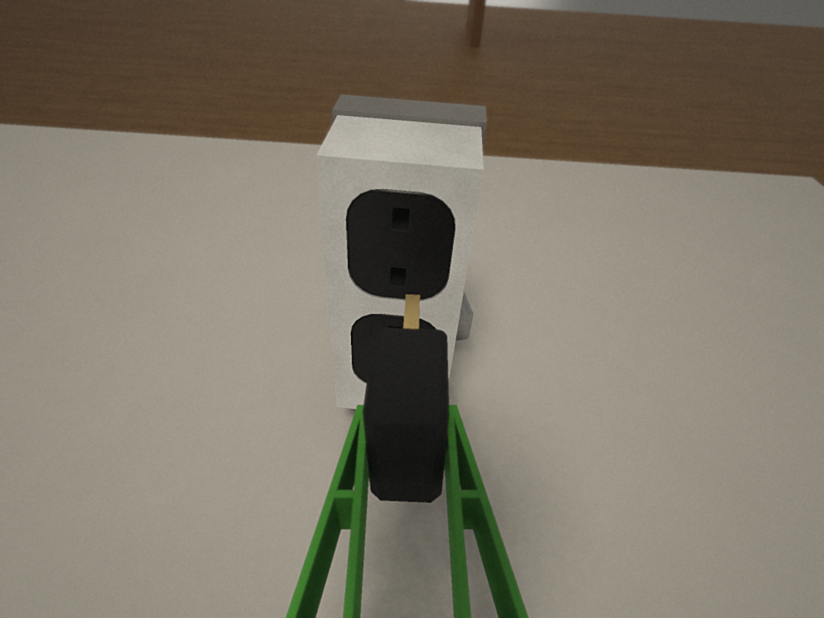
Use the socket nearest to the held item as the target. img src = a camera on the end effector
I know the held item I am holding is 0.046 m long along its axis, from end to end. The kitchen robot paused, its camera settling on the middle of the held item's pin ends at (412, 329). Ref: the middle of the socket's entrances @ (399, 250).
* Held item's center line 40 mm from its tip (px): (406, 445)
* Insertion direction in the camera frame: [0.09, -0.67, 0.74]
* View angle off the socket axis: 35 deg
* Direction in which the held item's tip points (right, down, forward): [0.04, -0.67, 0.74]
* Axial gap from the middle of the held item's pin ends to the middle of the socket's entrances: 20.7 mm
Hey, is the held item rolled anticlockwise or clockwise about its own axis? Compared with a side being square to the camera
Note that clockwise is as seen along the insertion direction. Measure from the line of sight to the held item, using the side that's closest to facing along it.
Anticlockwise
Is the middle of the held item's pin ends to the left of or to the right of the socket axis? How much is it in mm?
Right, 7.6 mm
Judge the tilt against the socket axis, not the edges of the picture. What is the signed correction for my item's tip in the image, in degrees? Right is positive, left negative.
3°
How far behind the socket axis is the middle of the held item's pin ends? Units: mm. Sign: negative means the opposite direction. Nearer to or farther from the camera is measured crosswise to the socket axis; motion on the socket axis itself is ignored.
13.4
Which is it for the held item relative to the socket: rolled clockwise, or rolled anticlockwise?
Anticlockwise
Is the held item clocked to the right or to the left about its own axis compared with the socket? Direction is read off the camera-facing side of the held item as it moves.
Left
